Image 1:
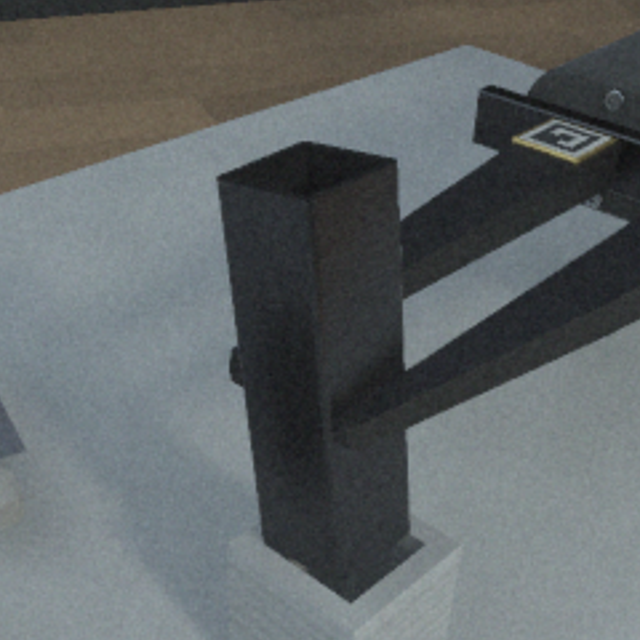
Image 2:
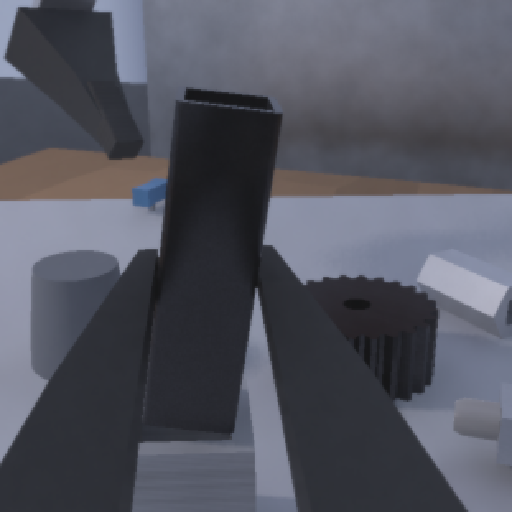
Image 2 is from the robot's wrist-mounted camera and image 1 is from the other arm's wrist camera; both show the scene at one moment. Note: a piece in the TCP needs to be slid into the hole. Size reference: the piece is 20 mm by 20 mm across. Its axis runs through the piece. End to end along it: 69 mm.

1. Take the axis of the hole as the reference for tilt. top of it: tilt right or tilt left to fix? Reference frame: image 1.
right

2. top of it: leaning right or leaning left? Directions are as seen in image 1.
left

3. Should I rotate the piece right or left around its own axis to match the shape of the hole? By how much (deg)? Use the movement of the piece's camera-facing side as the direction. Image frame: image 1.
0.6 deg right

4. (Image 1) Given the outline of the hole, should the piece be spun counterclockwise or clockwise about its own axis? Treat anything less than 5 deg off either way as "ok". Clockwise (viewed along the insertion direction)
ok

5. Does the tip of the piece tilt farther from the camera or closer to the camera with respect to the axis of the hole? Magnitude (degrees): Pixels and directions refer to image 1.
5.1 deg closer

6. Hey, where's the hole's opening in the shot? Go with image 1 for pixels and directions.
(345, 544)

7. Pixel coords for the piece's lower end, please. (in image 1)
(336, 535)

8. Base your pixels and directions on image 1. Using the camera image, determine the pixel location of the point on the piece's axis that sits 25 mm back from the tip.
(326, 419)

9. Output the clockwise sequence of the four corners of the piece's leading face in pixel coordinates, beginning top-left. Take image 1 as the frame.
(259, 541), (332, 491), (413, 529), (340, 585)

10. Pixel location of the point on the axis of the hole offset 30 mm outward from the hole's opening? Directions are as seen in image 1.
(355, 412)

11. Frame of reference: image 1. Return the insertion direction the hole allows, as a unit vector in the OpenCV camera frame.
[-0.01, 0.78, 0.63]

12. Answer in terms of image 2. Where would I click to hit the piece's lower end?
(189, 405)

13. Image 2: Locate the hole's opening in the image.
(182, 414)

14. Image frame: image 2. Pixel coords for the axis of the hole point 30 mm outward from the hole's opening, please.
(176, 291)

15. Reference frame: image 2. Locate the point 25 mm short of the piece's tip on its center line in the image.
(202, 304)

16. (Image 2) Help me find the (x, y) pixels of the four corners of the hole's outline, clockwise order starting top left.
(138, 391), (228, 388), (232, 439), (132, 442)

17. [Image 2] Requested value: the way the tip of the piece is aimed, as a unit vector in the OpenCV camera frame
[-0.11, 0.93, 0.36]

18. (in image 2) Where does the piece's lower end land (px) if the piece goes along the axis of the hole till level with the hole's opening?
(189, 412)

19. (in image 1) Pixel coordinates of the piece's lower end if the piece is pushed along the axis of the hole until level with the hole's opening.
(335, 542)
